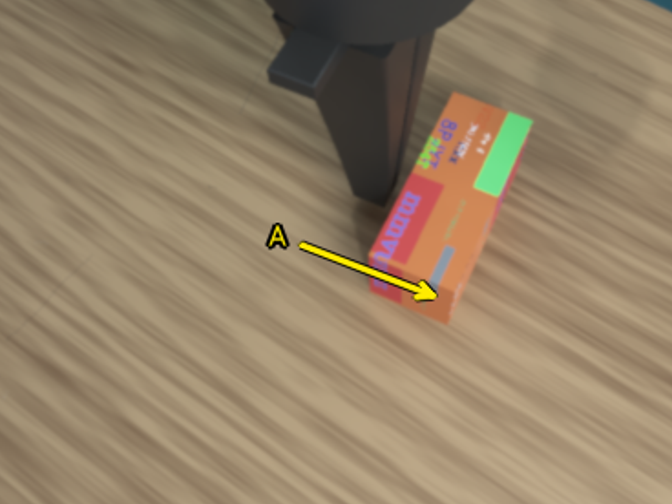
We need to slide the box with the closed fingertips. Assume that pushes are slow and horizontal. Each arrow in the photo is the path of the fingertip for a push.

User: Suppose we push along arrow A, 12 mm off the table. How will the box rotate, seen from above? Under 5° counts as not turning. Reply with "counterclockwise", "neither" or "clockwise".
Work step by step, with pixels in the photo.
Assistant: The push goes from (302, 245) to (432, 295).
In the photo, it goes mostly right.
The center of mass is at (450, 207). Projected to the push's height, it's at (449, 213).
The push's line passes below the center of mass.
Pushing right, below the center of mass, turns it counterclockwise.
Answer: counterclockwise
